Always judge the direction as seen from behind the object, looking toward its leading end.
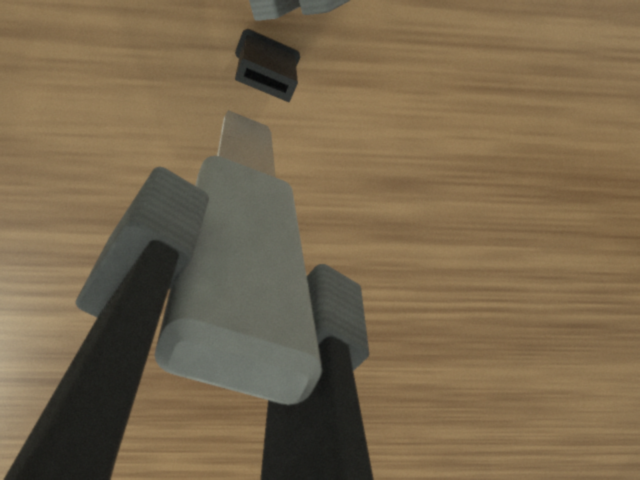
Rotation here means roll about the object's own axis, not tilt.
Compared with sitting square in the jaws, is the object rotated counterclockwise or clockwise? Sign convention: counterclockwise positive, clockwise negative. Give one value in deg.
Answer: 12.2
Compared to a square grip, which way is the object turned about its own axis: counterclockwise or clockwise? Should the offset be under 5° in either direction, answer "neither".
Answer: Counterclockwise
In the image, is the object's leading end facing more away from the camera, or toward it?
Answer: Away
